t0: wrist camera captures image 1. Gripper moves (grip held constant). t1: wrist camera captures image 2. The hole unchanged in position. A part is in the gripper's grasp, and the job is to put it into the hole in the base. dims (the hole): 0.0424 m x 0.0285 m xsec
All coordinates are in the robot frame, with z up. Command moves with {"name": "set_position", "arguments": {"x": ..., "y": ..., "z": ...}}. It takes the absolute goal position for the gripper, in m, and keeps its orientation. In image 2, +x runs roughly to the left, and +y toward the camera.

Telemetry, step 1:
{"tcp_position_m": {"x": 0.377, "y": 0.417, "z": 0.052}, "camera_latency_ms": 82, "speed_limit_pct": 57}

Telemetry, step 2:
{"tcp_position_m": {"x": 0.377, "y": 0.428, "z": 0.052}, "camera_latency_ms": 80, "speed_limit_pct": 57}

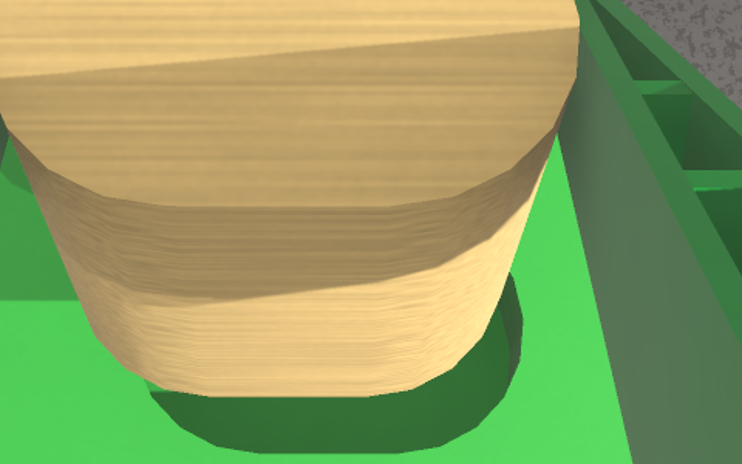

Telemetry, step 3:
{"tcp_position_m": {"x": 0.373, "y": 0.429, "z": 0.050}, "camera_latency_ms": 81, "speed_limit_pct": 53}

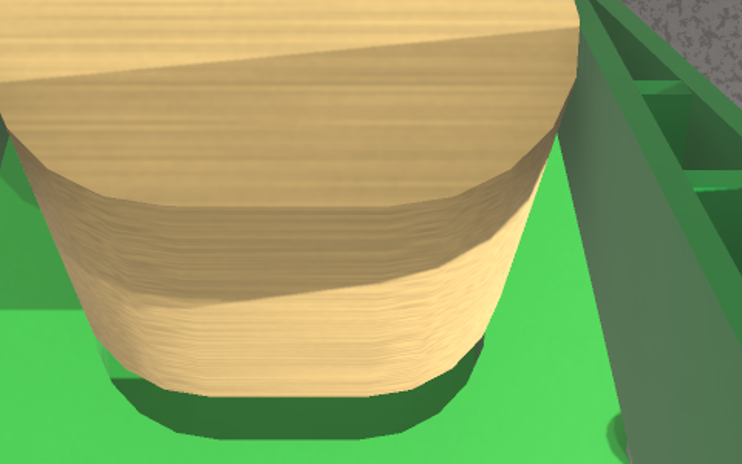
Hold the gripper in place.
{"name": "set_position", "arguments": {"x": 0.373, "y": 0.429, "z": 0.050}}
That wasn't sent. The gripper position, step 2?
{"x": 0.377, "y": 0.428, "z": 0.052}
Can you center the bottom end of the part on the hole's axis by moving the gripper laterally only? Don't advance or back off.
{"name": "set_position", "arguments": {"x": 0.373, "y": 0.429, "z": 0.050}}
